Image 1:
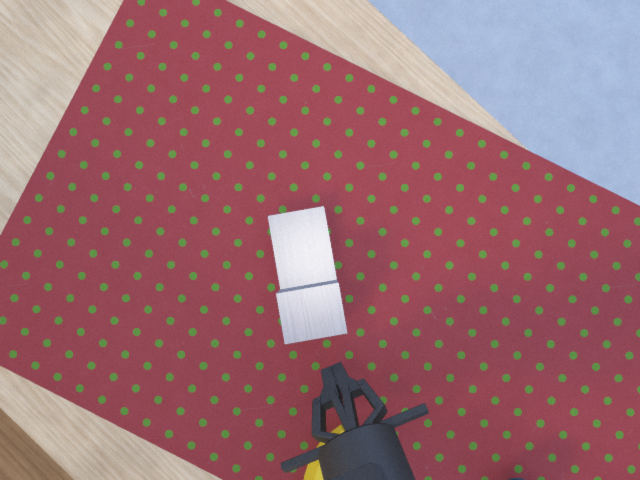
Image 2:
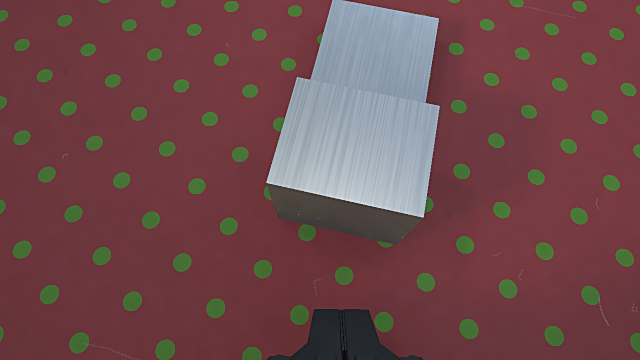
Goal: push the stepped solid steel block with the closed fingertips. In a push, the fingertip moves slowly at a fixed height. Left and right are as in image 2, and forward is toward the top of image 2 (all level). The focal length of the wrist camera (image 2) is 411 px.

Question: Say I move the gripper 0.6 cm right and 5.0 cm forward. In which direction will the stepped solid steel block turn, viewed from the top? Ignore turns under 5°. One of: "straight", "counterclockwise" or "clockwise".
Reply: straight

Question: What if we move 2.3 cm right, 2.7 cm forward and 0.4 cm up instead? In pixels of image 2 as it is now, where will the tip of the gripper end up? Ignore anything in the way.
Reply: (397, 251)
